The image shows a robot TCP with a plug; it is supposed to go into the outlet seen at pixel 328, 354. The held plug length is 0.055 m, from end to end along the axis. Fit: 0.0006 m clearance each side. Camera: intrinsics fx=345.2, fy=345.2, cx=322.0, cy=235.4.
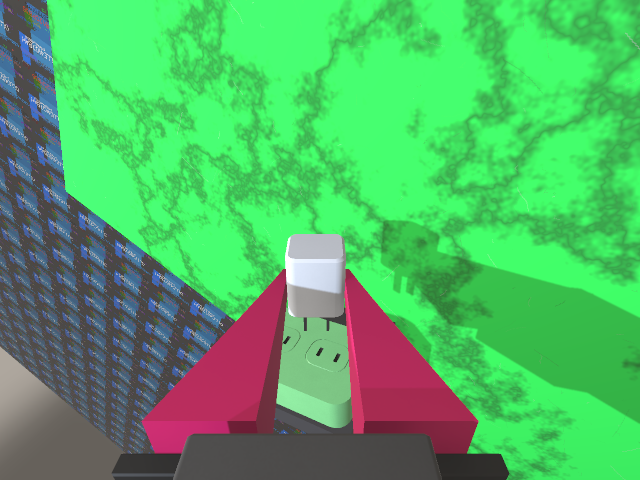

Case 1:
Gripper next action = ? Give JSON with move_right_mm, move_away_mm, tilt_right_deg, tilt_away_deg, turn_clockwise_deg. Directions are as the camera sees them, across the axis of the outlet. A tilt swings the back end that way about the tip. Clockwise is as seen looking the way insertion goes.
{"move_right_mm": 6.1, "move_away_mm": 15.6, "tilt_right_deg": -2, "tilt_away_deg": -1, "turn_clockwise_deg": 26}
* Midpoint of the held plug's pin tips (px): (316, 327)
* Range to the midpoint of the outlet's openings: 24.6 cm
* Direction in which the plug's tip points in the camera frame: [0.00, 0.87, 0.49]
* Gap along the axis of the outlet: 41 mm
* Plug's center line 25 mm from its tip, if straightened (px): (314, 293)
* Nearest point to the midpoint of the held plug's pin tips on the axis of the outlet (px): (325, 308)
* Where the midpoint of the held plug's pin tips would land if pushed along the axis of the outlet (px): (320, 375)
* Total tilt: 3°
